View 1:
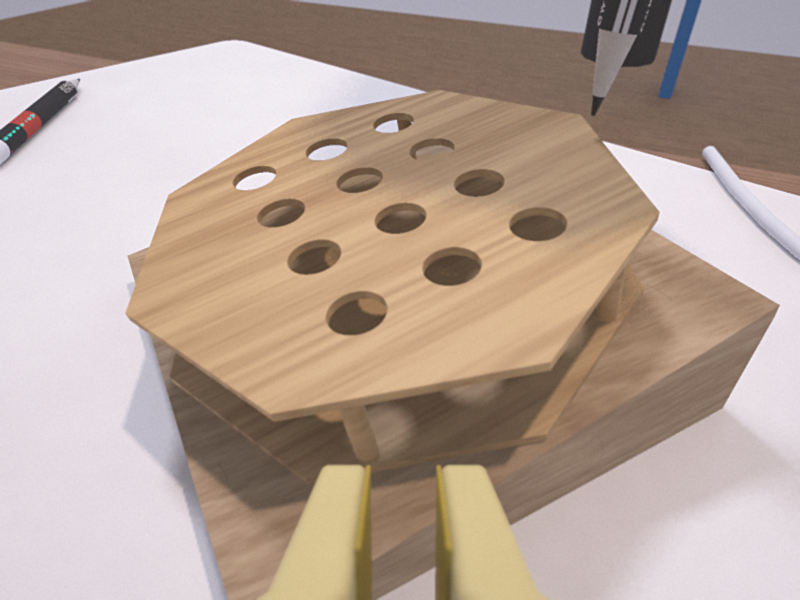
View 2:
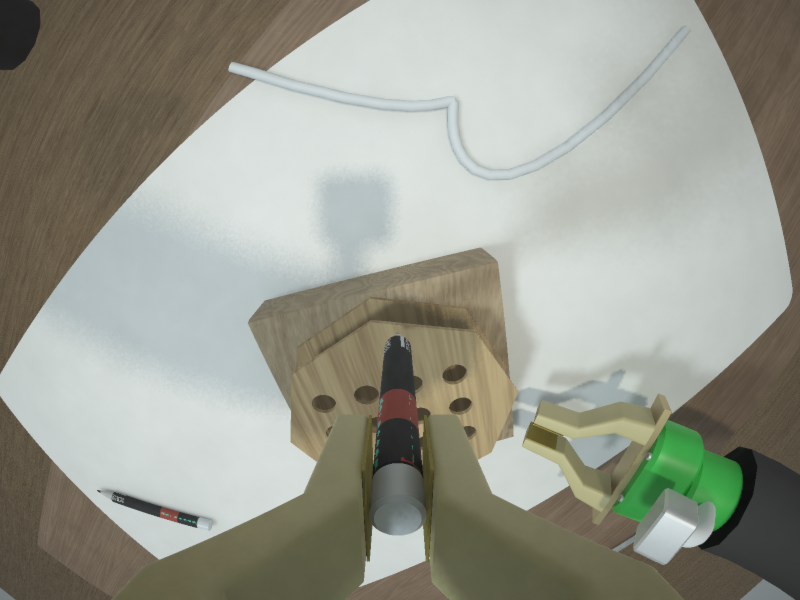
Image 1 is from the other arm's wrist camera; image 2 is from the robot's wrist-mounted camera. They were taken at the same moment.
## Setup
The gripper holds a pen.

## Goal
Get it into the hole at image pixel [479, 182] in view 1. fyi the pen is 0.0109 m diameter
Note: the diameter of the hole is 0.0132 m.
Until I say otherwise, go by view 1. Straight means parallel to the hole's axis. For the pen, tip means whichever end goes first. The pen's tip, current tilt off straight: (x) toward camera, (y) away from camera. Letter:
x
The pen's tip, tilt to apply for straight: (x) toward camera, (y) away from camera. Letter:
y
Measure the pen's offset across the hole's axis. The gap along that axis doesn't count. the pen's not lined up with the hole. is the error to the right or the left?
to the right
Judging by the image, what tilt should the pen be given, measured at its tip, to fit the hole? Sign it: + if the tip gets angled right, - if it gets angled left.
13°
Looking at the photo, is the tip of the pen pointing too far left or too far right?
It's pointing too far left.
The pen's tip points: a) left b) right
a
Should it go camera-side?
Yes.
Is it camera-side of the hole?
No.
